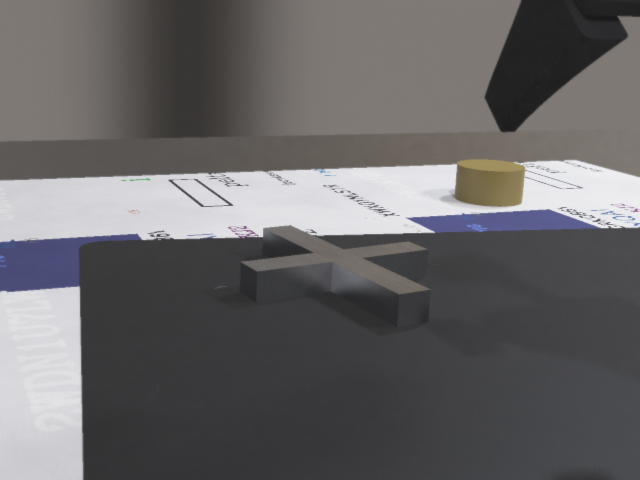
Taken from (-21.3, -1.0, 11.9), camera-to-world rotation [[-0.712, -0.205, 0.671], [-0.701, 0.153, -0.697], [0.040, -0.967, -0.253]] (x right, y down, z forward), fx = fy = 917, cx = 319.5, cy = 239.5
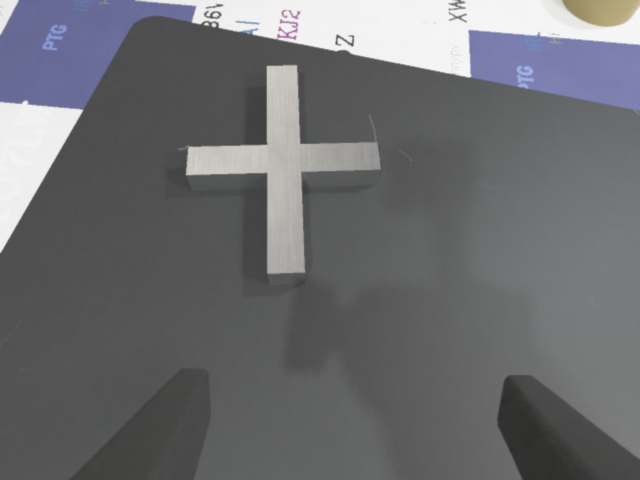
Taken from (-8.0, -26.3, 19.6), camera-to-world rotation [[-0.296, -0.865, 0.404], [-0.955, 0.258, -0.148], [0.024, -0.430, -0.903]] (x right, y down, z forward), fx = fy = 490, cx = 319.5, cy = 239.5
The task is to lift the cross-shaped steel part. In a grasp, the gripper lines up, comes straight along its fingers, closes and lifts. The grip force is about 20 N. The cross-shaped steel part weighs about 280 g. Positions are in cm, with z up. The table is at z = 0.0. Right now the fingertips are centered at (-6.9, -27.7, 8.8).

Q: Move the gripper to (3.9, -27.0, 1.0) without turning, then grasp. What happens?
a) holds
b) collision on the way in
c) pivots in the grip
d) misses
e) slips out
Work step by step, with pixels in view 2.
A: Open fingertips: (176, 182) and (316, 185)
Their height above the table: 1.0 cm
Way in: clear.
The fingers overlap it by 1.1 cm from their tips.
Width at the pads: 5.0 cm
Once gripped, the pads press on it about 5° from head-on.
Weight: about 280 g
Center of mass: (284, 166)
The pads can hold that.
Answer: a

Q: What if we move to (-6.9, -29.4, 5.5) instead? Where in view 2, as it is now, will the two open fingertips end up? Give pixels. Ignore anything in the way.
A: (294, 391) and (516, 396)

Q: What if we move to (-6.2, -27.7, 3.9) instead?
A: (233, 393) and (434, 397)

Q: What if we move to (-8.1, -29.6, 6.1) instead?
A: (313, 433) and (552, 437)
